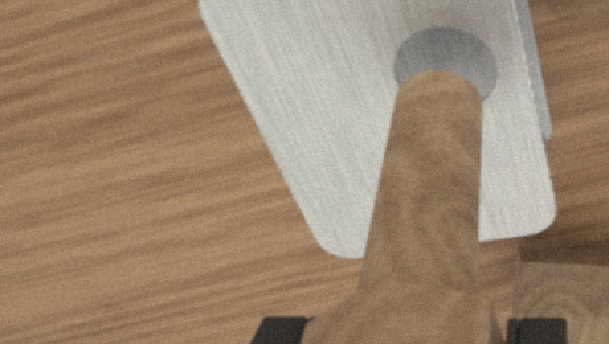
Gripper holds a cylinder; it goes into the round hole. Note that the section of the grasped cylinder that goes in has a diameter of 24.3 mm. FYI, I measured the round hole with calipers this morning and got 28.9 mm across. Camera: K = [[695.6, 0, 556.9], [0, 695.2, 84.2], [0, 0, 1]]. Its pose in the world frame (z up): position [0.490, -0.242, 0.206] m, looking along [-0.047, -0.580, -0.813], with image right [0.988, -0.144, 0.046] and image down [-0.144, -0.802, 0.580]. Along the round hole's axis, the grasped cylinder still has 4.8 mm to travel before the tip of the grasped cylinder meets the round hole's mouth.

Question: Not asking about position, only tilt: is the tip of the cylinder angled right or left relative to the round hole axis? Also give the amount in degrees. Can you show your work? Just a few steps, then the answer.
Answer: Tip at [439, 105]
50 mm back along its center line: [423, 244]
If it were straight, that would be at [418, 242]
The difference has a component of 5.1 px right
At about 4.58 px/mm, that's 5.1 / 4.58 = 1.1 mm
Its tail end leans asin(1.1 / 50) = 1° that way, so its tip points left
=> 1° left
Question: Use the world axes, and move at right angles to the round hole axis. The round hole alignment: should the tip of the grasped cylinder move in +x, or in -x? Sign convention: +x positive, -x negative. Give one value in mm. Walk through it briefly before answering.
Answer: Move right ≈ 0.4 mm, along [0.94, -0.35, 0.00]
Move away from the camera ≈ -8.5 mm, along [-0.35, -0.94, 0.00]
x: 0.4 × 0.94 + -8.5 × -0.35 = 3.4 mm
=> 3.4
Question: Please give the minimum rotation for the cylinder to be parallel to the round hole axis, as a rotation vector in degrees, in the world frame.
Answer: [-1, -1, 0]
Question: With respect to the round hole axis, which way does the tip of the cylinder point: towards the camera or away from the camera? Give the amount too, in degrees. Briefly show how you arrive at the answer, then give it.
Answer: If it were straight, the cylinder would be seen about 38° from end-on
It's seen about 38° from end-on
Its tail end leans 38 - 38 = 0°
=> 0°
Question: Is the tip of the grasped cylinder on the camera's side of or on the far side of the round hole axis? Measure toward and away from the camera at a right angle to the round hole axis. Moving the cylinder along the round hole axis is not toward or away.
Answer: far side
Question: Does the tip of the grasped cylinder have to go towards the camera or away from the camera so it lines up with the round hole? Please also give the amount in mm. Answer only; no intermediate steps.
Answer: 8.5 mm towards
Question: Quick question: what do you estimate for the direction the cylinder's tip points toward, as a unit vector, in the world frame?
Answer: [-0.02, 0.02, -1.00]
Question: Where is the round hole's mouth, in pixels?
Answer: [445, 71]
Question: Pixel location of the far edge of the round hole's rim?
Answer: [439, 111]
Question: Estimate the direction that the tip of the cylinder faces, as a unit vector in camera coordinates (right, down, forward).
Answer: [-0.07, -0.59, 0.80]
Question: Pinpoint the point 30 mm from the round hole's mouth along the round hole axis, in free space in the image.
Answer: [435, 141]
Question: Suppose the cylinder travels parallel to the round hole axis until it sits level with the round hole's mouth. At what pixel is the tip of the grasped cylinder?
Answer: [440, 95]
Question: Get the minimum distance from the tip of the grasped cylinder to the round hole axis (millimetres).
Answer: 8.5
